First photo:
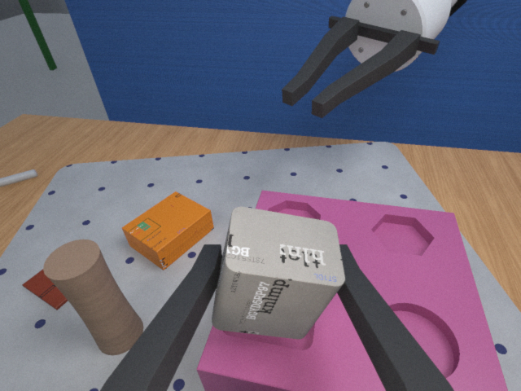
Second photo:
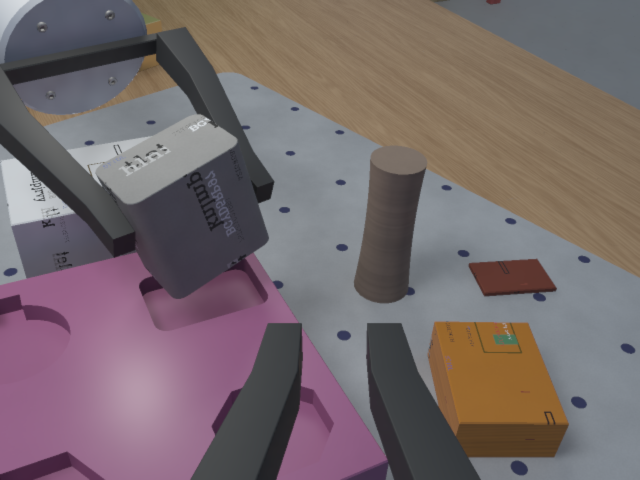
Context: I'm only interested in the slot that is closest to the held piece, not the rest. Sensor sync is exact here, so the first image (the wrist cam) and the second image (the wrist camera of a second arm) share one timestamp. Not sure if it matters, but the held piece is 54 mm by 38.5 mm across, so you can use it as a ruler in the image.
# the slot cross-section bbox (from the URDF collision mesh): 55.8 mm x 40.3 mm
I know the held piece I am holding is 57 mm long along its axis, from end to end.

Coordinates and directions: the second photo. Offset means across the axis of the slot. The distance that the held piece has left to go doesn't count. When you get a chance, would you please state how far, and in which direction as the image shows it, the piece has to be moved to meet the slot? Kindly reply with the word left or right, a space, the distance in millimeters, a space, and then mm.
left 2.7 mm
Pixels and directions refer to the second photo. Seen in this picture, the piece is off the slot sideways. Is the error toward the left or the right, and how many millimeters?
Toward the right, 2.7 mm
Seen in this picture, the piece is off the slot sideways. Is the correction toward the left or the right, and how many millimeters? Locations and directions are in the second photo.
Toward the left, 2.7 mm
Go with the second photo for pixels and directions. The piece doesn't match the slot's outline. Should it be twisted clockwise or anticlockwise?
clockwise
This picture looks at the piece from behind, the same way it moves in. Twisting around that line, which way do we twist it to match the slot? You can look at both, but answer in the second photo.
Clockwise.
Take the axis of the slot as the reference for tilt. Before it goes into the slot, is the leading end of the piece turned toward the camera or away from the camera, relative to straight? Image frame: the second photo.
away
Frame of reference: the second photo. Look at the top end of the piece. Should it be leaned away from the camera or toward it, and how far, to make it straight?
Away from the camera, 4 degrees
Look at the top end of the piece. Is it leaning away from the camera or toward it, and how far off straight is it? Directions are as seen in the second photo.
Toward the camera, 4 degrees
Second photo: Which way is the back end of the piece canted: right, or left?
It's canted left.
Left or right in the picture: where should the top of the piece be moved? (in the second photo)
Right
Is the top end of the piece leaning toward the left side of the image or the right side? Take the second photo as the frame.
Left side
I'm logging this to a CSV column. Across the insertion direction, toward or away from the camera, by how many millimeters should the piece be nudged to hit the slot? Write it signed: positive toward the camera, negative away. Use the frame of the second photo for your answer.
7.0
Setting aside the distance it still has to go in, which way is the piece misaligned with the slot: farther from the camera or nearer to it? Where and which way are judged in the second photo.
Farther
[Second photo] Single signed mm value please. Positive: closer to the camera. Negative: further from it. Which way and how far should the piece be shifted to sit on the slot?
7.0
